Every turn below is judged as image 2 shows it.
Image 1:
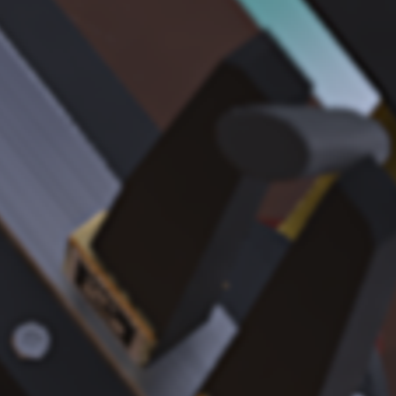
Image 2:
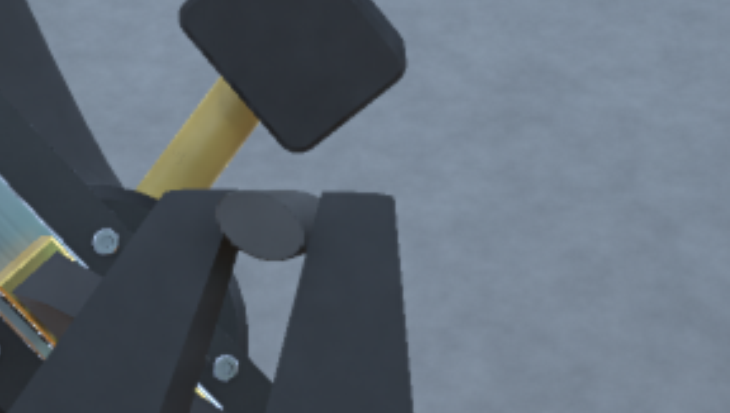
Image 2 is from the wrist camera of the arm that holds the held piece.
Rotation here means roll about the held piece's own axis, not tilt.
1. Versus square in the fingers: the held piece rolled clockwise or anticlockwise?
clockwise
